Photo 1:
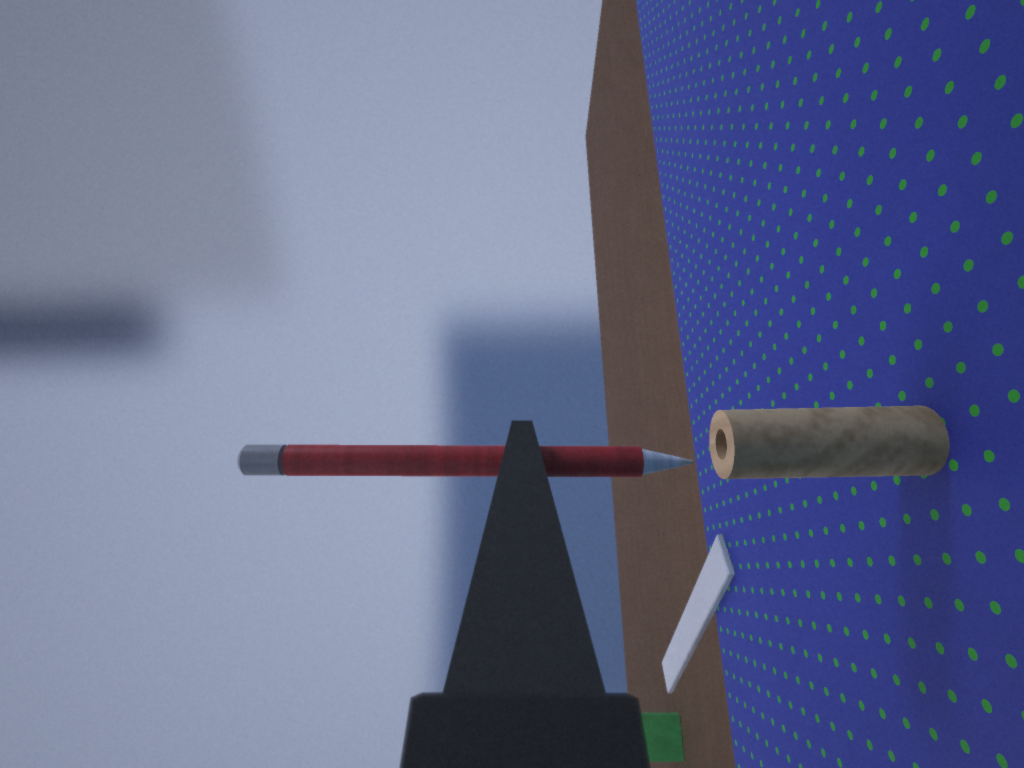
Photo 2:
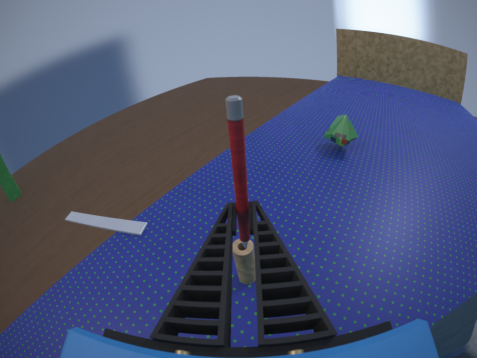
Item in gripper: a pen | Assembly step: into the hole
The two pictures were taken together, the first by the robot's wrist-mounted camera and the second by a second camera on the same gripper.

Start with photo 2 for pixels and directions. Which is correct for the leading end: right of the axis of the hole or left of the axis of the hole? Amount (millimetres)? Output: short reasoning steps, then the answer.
Leading end at (245, 248), hole at (242, 246)
Gap along the axis ≈ 10.3 mm
Pushed straight in, it lands at (246, 256)
Its miss has a component of 2.8 px right
Scale that way ≈ 1.29 px/mm
Offset = 2.8 / 1.29 = 2.2 mm
Answer: 2.2 mm right
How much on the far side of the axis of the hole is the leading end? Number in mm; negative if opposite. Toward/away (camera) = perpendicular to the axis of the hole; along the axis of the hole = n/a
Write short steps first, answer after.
Photo 2: leading end at (245, 248), hole at (242, 246)
Photo 1: leading end at (693, 461), hole at (721, 444)
Let g be the gap along the axis, d the offset away from photo 2's camera, and s the offset to the right in photo 2
s ≈ 2.2 mm
In photo 2 it looks -1.9 mm out along the axis: 0.6 g + 0.8 d - 0.01 s = -1.9
In photo 1 it looks 6.5 mm out along the axis: 0.94 g + 0.28 d - 0.19 s = 6.5
Solving: g = 10.4 mm, d = -10.1 mm
Answer: -10.1
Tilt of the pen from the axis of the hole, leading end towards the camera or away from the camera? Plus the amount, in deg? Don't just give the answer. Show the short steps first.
If it were straight, the pen would be seen about 36° from end-on
It's seen about 35° from end-on
Its rear end leans 36 - 35 = 1° towards the camera, so its leading end points away from the camera
Answer: 1° away
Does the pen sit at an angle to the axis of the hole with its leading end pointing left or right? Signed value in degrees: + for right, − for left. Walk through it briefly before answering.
Leading end at (245, 248)
50 mm back along its center line: (241, 196)
If it were straight, that would be at (237, 196)
The difference has a component of 4.0 px right
At about 1.77 px/mm, that's 4.0 / 1.77 = 2.3 mm
Its rear end leans asin(2.3 / 50) = 3° that way, so its leading end points left
Answer: -3
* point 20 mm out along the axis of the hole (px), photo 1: (642, 445)
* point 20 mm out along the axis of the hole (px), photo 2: (239, 230)
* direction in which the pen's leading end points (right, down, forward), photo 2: [0.07, 0.81, 0.59]
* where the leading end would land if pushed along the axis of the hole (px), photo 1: (736, 461)
